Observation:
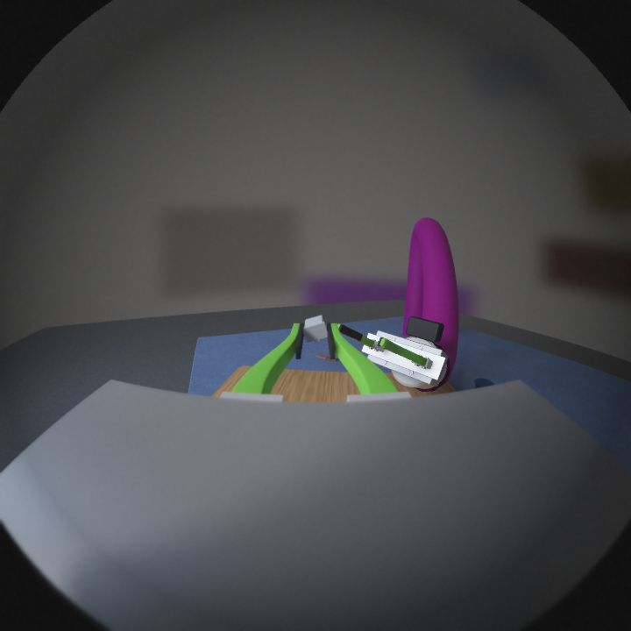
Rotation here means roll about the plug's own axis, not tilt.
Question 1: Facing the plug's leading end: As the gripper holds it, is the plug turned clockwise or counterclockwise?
Clockwise

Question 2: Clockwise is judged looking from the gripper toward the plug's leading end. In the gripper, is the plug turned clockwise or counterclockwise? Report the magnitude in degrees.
17° counterclockwise

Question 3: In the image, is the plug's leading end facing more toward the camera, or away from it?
Away
